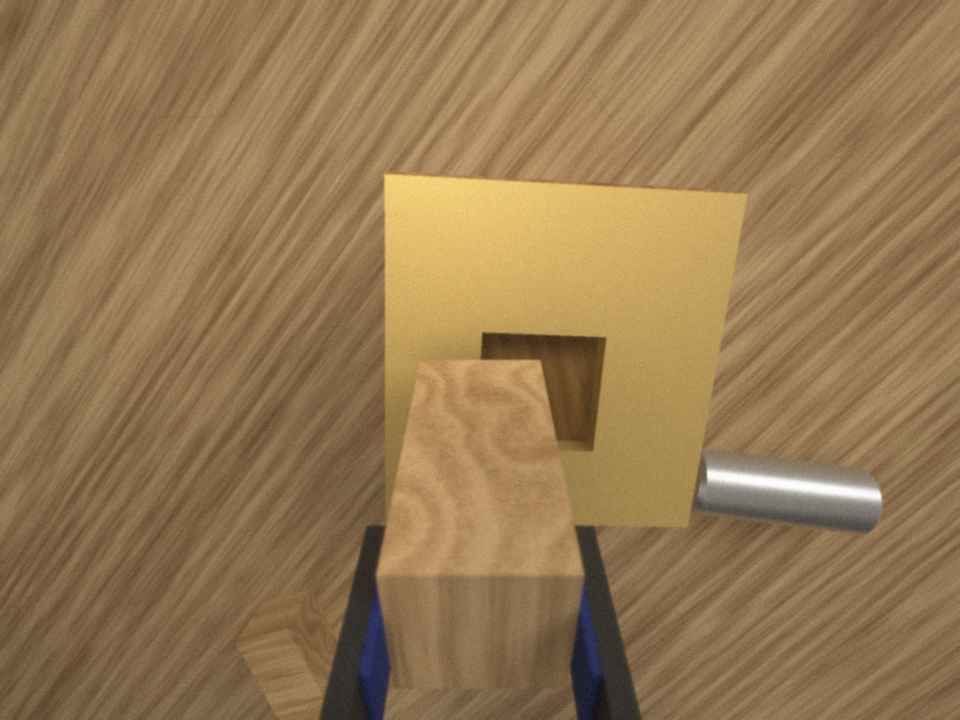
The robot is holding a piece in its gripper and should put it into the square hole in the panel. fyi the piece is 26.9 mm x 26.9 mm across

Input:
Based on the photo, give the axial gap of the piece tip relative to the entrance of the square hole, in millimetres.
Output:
5 mm
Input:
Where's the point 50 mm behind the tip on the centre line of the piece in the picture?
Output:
x=480, y=596
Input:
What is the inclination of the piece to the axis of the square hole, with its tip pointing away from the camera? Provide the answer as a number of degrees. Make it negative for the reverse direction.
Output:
-13
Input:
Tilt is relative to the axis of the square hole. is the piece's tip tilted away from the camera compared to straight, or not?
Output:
no
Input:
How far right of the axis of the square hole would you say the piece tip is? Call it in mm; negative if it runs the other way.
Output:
-15
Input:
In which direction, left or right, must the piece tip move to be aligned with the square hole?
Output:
right
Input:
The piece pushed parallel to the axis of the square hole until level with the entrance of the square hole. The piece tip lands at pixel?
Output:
x=479, y=402
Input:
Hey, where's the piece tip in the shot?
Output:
x=480, y=409
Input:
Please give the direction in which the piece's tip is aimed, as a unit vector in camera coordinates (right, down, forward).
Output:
[0.00, -0.51, 0.86]
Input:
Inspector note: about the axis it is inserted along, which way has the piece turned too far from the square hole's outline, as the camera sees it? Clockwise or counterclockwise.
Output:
counterclockwise
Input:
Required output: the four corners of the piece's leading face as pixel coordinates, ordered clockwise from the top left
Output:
x=420, y=360, x=540, y=360, x=533, y=453, x=426, y=453
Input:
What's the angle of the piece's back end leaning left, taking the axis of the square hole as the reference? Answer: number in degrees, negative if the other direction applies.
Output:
6
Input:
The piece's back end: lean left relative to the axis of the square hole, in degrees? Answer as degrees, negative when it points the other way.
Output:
6
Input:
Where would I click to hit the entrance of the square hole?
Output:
x=539, y=394
